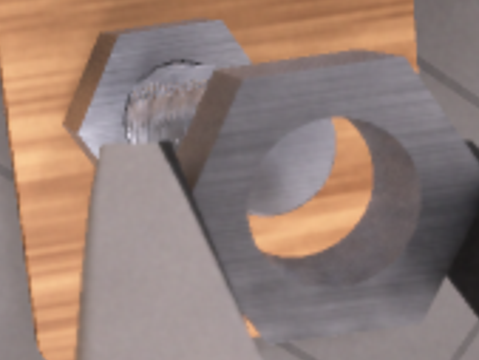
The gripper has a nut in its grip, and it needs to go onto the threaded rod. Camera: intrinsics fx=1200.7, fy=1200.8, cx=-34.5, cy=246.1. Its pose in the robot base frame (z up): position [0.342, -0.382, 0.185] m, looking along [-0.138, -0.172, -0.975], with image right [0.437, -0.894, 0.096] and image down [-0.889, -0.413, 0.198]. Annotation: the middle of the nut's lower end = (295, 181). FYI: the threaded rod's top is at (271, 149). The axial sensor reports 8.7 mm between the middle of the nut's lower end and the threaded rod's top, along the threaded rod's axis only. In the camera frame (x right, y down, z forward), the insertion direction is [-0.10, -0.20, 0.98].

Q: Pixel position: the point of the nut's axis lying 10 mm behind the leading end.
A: (323, 197)
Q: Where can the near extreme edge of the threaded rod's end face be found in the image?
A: (213, 127)
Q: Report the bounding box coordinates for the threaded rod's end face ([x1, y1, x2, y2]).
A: [208, 84, 334, 213]
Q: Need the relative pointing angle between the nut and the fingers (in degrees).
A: 14.3 deg
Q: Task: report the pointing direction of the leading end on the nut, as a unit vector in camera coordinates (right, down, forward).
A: [0.00, -0.21, 0.98]
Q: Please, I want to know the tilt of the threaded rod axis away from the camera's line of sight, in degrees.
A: 20.9 deg
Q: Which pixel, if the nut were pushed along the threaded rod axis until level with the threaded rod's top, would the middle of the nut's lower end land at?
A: (267, 170)
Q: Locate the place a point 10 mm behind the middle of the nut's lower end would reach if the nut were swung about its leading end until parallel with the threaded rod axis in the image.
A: (333, 196)
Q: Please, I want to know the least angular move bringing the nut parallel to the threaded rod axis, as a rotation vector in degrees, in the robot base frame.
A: [5, 3, 0]
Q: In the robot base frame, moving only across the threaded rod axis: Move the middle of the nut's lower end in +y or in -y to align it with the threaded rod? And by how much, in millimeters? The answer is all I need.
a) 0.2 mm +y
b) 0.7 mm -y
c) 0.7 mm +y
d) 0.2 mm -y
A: c
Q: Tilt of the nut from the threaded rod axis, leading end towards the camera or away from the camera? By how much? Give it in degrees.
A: Away, 4.9 deg
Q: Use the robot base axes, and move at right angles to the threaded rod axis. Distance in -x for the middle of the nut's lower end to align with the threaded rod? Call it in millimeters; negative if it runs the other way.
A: -2.2
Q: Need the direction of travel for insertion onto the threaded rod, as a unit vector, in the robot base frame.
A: [0.00, 0.00, -1.00]
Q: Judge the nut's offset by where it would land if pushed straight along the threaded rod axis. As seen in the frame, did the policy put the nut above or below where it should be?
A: Below
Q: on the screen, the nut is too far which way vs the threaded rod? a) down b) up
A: a
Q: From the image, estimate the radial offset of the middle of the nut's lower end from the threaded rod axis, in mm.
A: 2.3 mm
